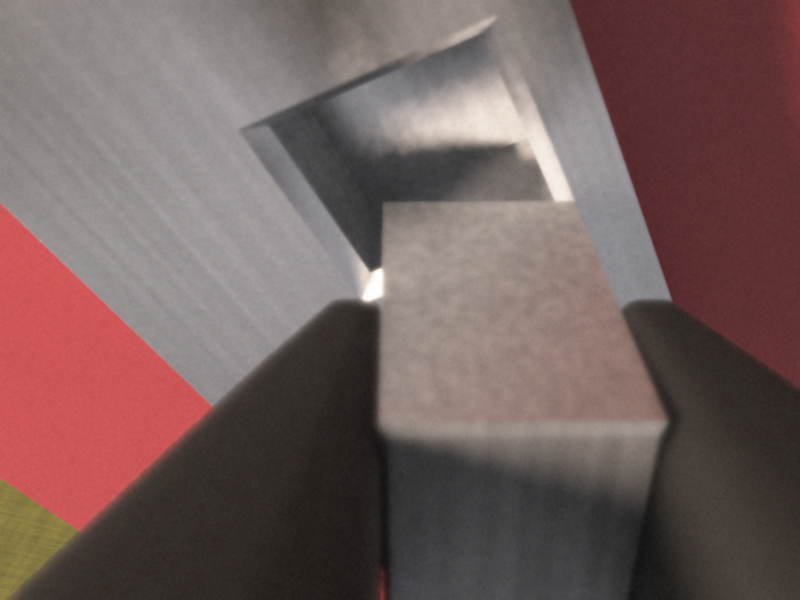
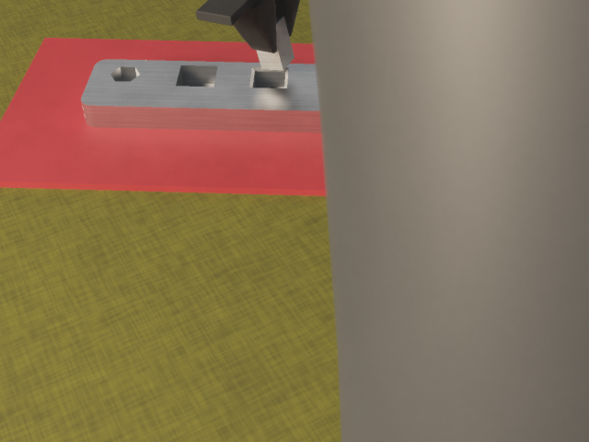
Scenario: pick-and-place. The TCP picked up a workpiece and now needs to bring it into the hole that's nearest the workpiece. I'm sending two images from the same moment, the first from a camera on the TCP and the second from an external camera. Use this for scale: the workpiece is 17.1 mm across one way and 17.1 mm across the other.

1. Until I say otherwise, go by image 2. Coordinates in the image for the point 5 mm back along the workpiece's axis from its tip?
(276, 57)

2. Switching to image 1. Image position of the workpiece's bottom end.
(474, 280)

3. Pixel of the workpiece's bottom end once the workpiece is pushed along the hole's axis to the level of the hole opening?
(464, 215)

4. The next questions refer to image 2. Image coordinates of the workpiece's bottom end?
(278, 64)

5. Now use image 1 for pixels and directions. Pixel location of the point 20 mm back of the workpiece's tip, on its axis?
(496, 414)

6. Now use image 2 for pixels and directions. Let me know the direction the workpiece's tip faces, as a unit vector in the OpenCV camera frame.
[0.22, 0.75, 0.62]

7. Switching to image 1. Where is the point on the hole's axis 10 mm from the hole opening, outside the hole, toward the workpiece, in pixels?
(427, 246)

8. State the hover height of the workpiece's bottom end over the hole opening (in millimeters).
9.6

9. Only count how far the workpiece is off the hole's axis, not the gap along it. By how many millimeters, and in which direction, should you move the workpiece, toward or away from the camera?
5.5 mm toward the camera

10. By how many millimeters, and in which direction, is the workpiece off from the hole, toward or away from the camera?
5.5 mm away from the camera

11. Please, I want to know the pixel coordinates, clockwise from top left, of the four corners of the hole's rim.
(267, 137), (484, 43), (559, 216), (370, 285)

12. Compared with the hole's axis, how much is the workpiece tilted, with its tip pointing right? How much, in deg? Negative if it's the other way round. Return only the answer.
0

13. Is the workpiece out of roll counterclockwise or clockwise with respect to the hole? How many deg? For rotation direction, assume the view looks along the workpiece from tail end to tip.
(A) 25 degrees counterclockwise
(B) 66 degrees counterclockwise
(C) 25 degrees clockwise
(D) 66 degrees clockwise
C

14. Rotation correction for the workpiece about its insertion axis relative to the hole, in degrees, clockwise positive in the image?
-25

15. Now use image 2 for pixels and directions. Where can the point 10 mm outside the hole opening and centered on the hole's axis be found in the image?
(269, 65)

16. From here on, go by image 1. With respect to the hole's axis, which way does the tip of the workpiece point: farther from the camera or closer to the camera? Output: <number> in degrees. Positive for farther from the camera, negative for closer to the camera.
14

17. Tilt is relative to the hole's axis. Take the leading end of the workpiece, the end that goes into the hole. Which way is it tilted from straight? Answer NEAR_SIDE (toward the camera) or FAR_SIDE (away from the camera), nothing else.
FAR_SIDE

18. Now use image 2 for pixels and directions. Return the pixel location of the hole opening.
(269, 77)

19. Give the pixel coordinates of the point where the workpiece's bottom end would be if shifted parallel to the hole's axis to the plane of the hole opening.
(278, 76)

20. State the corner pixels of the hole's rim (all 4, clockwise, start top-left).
(254, 68), (285, 69), (284, 86), (252, 86)

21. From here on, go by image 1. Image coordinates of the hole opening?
(420, 178)

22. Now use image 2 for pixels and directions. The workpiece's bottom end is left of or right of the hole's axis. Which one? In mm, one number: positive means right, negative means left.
6.5

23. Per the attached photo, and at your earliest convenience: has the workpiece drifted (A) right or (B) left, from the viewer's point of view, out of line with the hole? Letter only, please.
A
